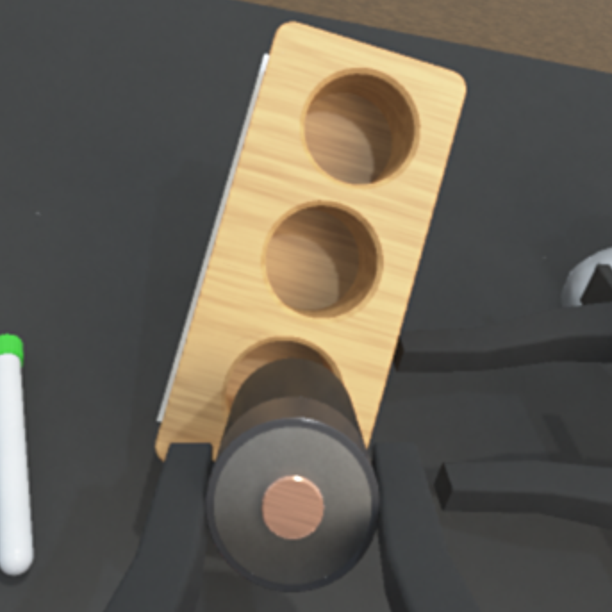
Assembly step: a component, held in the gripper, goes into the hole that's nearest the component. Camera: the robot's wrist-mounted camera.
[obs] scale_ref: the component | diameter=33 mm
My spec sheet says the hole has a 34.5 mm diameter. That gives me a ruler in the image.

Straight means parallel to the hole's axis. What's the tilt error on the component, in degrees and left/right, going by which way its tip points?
5° right
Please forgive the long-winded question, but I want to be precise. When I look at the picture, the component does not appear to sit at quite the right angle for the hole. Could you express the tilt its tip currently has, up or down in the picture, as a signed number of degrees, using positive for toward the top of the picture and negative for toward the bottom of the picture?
+3°
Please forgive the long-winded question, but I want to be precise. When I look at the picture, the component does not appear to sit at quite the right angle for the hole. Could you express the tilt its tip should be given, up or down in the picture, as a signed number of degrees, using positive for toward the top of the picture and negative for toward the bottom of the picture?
-3°
